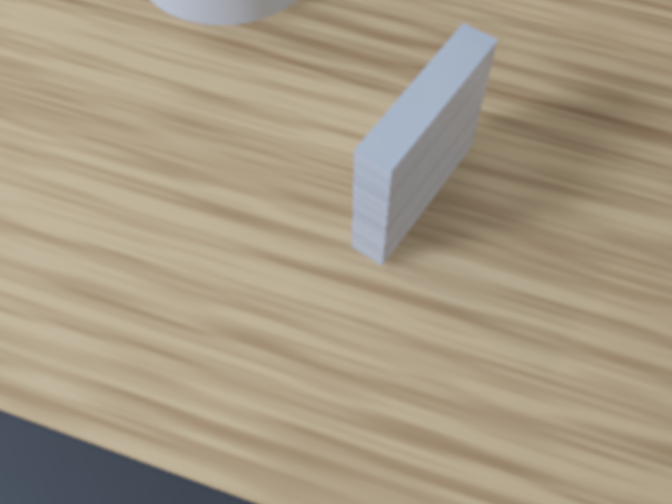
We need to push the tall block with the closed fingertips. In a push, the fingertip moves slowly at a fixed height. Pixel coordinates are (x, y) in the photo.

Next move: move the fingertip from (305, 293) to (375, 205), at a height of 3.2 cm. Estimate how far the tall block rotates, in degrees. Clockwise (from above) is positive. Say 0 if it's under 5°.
0
